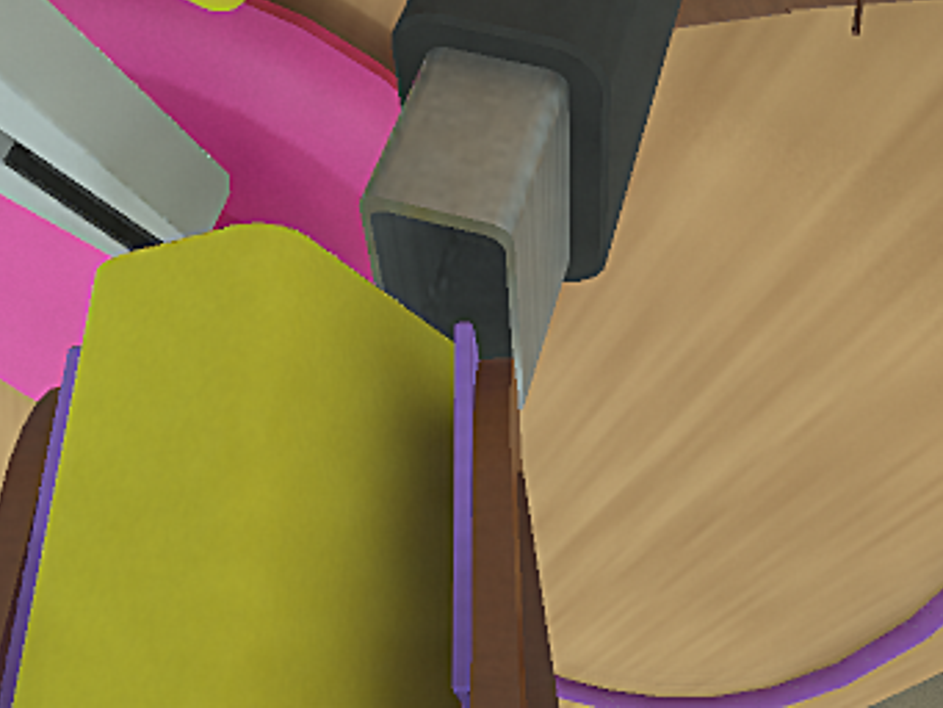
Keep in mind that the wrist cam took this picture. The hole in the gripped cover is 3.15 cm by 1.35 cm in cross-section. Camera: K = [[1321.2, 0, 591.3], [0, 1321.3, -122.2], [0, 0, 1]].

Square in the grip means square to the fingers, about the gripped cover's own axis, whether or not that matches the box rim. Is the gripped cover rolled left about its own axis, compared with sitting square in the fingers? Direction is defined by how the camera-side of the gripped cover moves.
yes

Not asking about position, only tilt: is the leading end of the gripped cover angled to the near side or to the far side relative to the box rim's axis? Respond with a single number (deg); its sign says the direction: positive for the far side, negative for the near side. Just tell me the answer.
-2

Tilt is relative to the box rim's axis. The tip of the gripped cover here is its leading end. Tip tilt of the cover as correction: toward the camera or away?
As correction, the tip should be tilted 2° away from the camera.

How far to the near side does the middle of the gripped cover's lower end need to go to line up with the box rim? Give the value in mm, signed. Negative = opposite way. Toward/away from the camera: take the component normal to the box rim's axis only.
0

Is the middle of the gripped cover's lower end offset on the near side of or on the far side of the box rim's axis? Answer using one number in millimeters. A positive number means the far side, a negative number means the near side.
0

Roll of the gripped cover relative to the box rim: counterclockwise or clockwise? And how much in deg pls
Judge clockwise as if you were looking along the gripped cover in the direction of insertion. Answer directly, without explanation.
22° counterclockwise

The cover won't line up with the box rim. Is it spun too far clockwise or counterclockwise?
It's spun 22° too far counterclockwise.
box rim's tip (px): [447, 312]
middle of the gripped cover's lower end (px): [304, 322]
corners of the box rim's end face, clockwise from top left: [356, 191], [513, 228], [524, 415], [393, 380]
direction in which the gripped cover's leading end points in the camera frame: [-0.06, -0.76, 0.65]
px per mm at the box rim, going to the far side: 5.5
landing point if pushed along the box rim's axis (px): [332, 262]
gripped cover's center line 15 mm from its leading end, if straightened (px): [221, 503]
